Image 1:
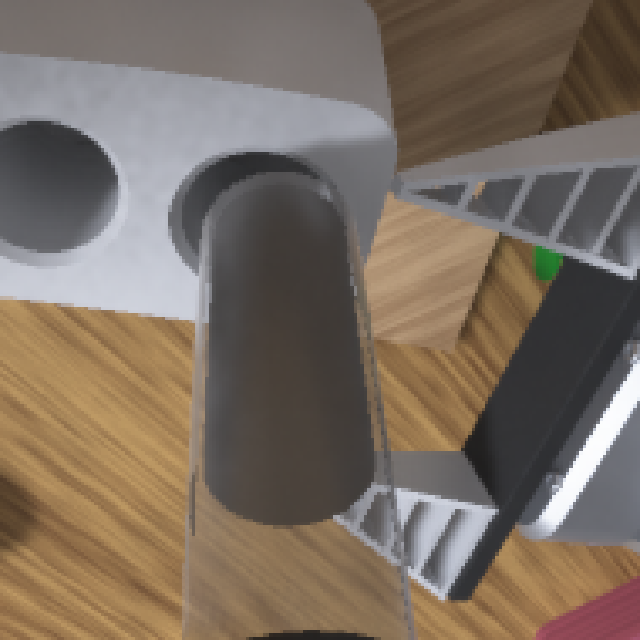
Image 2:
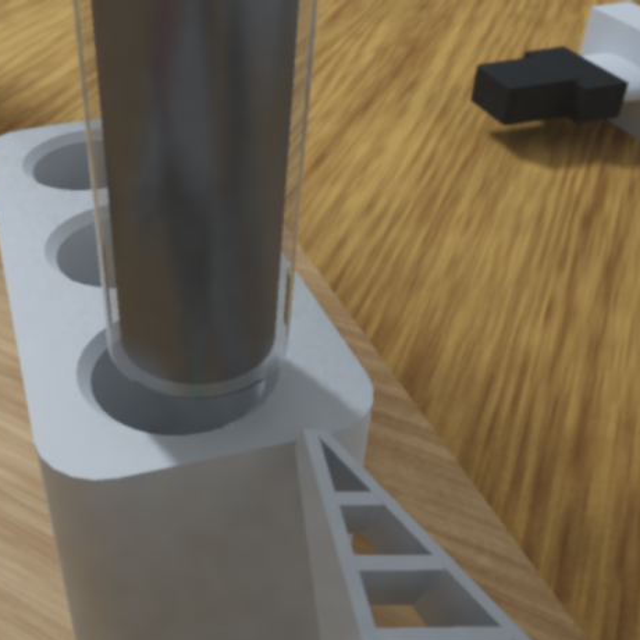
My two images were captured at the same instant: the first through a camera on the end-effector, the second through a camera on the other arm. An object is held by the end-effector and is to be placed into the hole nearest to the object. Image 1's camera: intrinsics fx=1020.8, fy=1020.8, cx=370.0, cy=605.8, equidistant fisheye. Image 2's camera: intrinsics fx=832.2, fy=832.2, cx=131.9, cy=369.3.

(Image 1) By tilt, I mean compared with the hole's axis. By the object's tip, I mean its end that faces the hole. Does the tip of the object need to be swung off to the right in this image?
Yes.
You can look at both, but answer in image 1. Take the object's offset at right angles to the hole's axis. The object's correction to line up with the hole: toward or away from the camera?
Away
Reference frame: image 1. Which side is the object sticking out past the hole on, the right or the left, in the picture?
right
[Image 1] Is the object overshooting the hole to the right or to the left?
right
